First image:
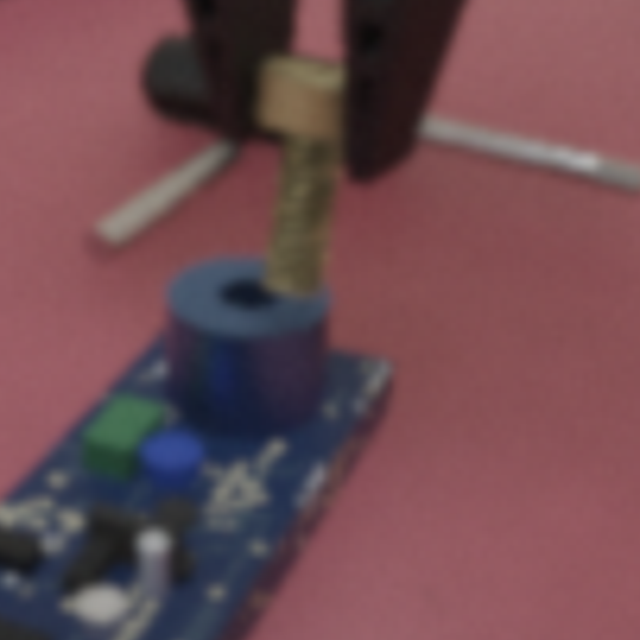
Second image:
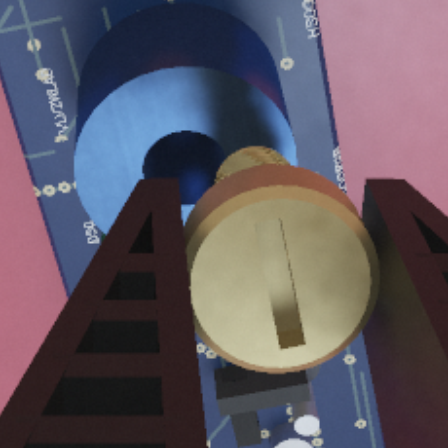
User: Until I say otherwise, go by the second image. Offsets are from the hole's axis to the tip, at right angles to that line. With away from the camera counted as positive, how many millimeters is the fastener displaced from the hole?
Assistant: 1.0 mm
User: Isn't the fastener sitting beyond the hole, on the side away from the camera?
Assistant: Yes
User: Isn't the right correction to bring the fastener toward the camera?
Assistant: Yes
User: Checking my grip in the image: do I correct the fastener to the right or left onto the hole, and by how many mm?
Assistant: Left, 6.4 mm
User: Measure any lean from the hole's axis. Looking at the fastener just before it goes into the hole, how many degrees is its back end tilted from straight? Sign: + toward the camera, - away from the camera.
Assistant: +14°
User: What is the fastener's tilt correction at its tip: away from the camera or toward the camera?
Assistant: The tip needs 14° toward the camera.
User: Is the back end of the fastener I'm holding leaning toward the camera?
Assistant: Yes.
